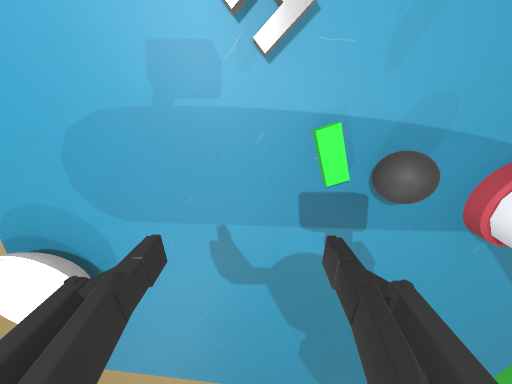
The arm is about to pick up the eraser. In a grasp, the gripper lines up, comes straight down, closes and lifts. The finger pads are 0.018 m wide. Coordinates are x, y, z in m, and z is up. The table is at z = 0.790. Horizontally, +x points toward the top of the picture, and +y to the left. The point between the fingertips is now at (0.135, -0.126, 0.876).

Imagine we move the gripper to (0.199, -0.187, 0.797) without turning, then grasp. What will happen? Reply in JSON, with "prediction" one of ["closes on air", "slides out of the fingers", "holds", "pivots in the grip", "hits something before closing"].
{"prediction": "holds"}

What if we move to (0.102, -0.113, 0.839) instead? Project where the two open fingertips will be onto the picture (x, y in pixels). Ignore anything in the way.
(176, 249) and (288, 250)

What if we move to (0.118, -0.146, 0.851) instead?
(209, 244) and (336, 245)

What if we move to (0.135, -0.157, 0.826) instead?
(227, 209) and (342, 209)
